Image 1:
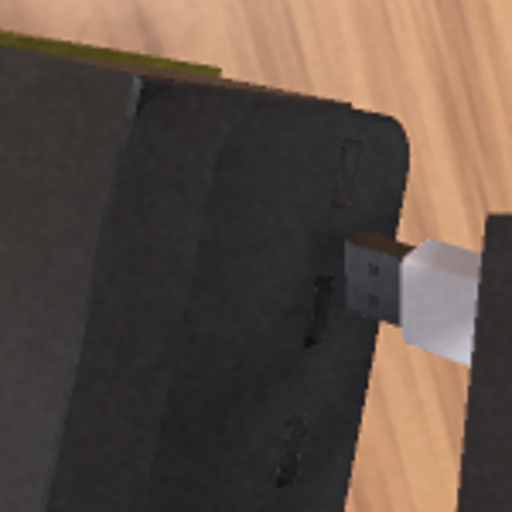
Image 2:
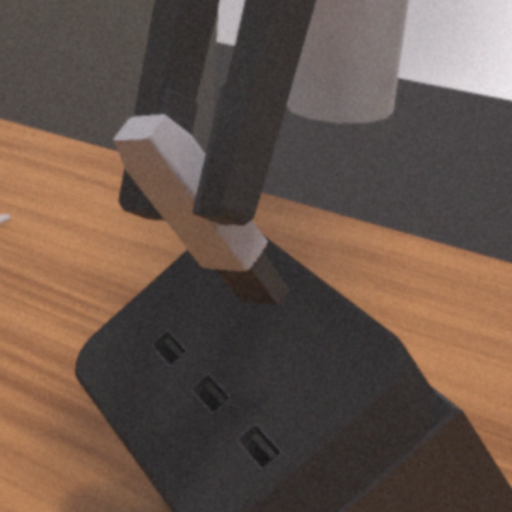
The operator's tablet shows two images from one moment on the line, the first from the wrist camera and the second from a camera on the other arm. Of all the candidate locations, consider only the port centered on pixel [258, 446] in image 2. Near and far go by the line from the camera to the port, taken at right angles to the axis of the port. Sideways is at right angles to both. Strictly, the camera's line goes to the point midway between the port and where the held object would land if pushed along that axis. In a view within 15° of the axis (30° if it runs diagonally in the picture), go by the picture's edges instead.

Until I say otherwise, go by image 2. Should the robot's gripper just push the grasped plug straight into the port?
Not yet. Roll the grasped plug 22.2 deg clockwise, as seen from its rear end. Shift the grasped plug 20.3 mm left and 13.3 mm closer to the camera. Then slide it straight in.

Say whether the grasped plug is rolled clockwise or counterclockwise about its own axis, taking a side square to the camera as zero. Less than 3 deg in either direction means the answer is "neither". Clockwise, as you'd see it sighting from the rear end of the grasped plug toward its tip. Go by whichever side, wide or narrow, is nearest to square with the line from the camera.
Counterclockwise
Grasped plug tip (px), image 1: [353, 269]
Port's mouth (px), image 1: [346, 174]
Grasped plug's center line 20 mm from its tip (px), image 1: [459, 304]
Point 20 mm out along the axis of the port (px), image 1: [435, 195]
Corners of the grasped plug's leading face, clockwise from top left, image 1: [343, 240], [361, 229], [362, 295], [345, 309]
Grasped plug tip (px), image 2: [264, 295]
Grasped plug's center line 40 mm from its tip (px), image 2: [156, 150]
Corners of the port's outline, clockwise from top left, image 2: [237, 440], [255, 424], [281, 452], [262, 469]
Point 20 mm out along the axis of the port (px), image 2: [209, 388]
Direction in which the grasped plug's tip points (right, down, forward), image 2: [0.56, 0.55, 0.61]
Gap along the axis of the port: 19.9 mm
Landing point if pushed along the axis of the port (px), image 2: [309, 356]
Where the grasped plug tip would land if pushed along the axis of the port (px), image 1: [258, 241]
